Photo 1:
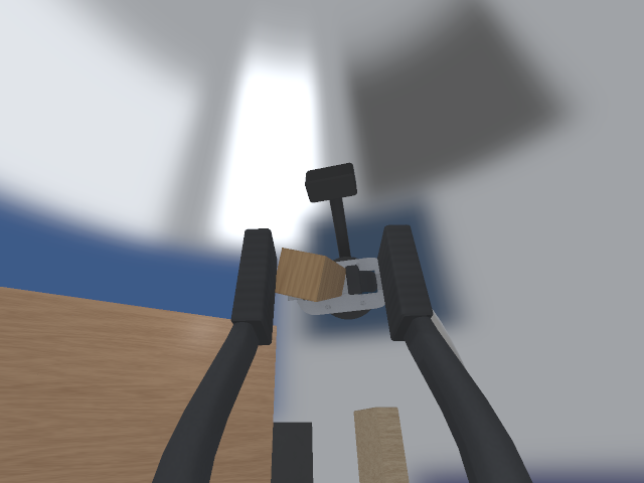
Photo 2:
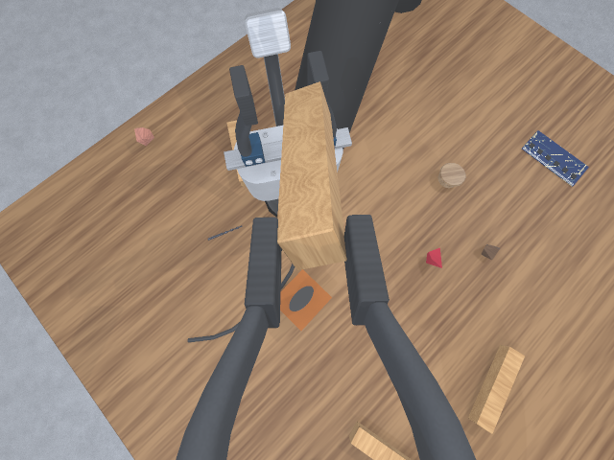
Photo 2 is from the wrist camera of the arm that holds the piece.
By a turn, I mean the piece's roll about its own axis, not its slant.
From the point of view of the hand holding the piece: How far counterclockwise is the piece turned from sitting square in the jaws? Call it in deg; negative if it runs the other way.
+19

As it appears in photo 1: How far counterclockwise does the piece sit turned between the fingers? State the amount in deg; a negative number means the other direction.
-19

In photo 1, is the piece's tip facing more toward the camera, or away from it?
toward

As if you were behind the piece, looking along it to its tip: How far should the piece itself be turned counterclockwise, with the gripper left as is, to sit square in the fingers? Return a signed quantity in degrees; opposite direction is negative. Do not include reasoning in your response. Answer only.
-19
